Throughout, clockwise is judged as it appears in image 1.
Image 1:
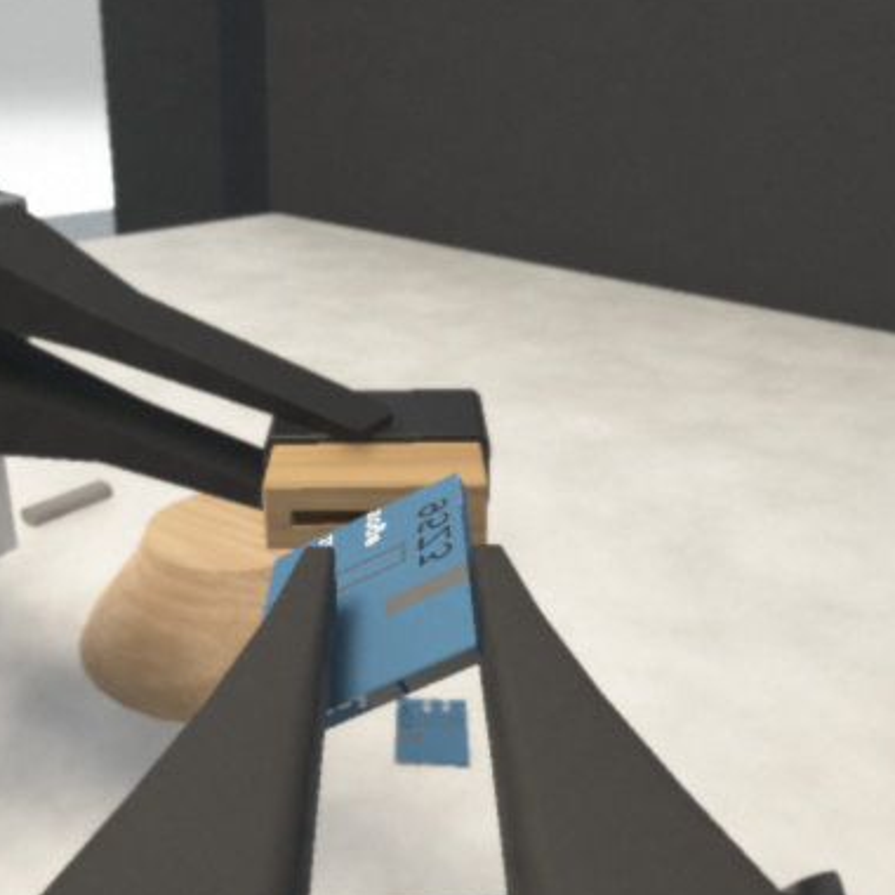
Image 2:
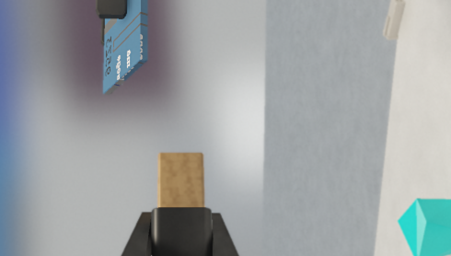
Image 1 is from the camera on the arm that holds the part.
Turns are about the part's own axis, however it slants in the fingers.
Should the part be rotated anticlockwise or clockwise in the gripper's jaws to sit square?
clockwise
